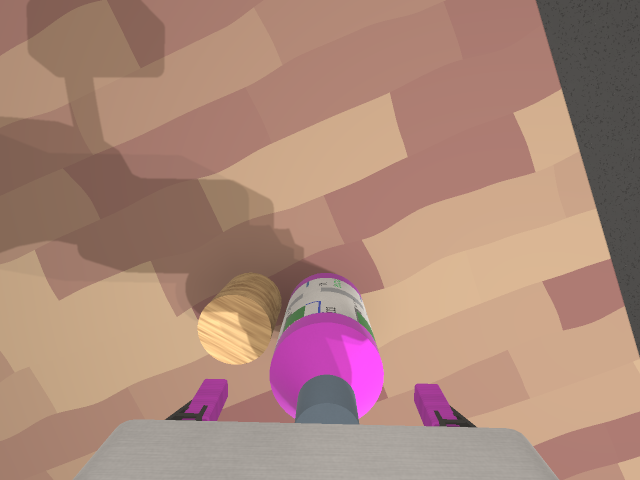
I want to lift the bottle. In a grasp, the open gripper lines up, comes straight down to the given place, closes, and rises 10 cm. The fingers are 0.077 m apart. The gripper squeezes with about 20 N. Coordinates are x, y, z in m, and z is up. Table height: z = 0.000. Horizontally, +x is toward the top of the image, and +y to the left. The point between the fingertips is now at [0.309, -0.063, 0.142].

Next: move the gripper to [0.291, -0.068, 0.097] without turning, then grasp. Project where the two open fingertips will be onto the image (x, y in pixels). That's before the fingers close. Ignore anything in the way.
[260, 371] and [400, 374]

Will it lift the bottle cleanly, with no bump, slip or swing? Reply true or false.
true

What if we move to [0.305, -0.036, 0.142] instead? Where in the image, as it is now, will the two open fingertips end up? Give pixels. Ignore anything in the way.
[163, 395] and [347, 399]

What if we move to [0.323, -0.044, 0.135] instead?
[186, 348] and [366, 352]
